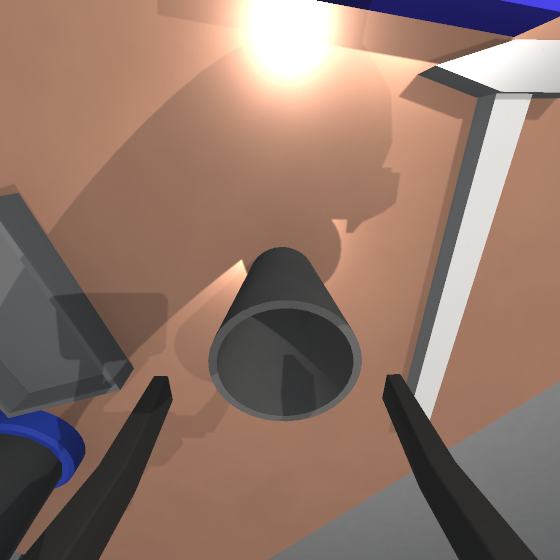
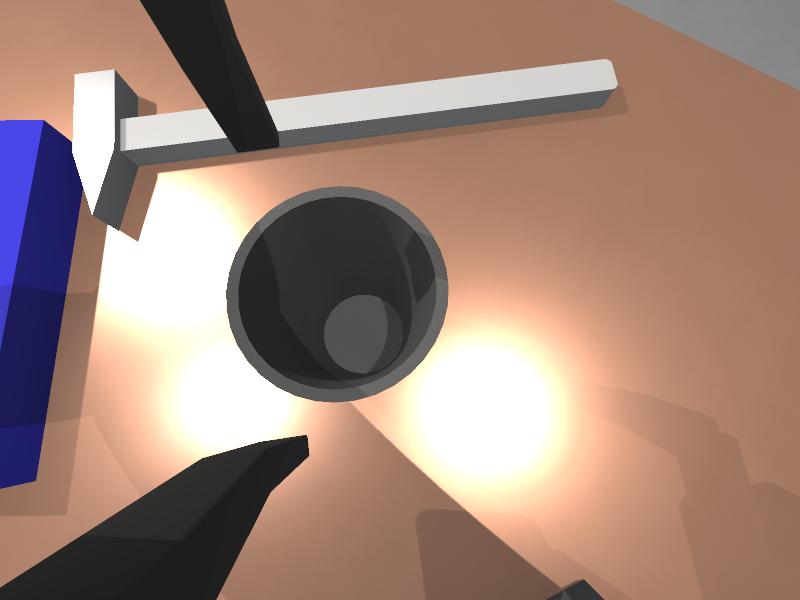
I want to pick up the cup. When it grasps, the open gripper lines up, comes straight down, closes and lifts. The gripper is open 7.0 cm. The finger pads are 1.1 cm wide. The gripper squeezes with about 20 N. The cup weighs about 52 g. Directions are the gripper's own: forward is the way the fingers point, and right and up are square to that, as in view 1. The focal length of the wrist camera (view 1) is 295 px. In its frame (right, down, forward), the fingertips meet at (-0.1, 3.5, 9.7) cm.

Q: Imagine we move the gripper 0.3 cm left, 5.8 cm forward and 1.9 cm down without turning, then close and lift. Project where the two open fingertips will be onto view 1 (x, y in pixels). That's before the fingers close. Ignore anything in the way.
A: (205, 334) and (337, 333)

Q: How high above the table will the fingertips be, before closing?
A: 5.8 cm

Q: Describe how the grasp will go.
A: A finger hits the cup on the way in.

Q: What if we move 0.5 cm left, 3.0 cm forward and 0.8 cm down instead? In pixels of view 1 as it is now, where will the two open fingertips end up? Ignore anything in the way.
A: (184, 349) and (347, 348)

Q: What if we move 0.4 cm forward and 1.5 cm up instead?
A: (166, 343) and (387, 341)

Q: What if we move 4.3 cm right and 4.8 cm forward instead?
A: (294, 311) and (440, 311)

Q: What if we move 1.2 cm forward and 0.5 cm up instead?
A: (179, 350) and (375, 349)

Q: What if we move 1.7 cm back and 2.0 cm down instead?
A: (163, 479) and (392, 477)

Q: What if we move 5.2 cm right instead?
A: (330, 387) and (542, 385)

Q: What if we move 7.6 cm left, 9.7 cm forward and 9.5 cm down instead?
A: (131, 386) and (224, 385)
